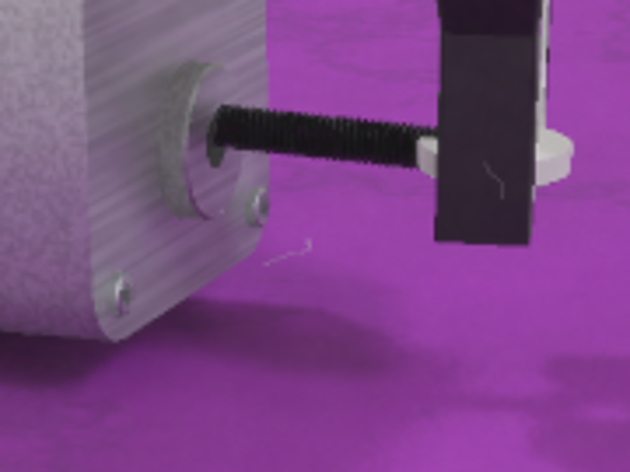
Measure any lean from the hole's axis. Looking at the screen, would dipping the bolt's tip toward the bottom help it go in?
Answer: Yes
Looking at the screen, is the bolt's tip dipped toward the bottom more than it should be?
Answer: No
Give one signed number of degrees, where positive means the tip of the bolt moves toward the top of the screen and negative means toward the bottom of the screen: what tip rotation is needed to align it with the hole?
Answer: -3
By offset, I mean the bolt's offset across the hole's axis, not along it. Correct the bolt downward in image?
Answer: Yes
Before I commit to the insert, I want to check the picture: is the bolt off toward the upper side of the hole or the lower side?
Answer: It's off toward the upper side in the picture.
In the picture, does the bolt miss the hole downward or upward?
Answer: It misses upward in the picture.
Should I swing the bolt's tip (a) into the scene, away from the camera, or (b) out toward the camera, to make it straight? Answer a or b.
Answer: a
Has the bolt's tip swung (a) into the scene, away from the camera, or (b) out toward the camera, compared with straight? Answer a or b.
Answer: b
